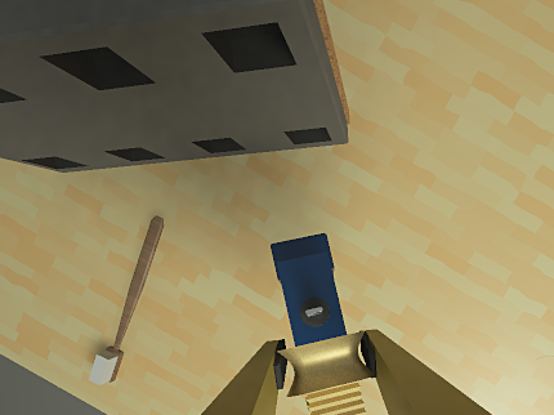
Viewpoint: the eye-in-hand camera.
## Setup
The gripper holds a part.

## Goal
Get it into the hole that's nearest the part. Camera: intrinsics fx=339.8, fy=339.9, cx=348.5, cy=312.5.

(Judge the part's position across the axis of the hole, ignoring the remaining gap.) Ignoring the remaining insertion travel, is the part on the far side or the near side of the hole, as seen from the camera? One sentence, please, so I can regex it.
It is on the far side.
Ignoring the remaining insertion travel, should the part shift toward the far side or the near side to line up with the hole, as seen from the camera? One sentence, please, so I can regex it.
It should shift toward the near side.
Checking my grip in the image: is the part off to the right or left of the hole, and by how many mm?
Right, 9 mm
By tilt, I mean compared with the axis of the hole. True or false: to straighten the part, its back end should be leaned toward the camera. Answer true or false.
false
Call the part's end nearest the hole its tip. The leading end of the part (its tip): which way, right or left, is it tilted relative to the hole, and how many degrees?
Left, 7°
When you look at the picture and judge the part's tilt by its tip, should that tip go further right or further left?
The tip should go further right.
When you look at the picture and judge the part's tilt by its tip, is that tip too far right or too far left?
The tip is too far left.
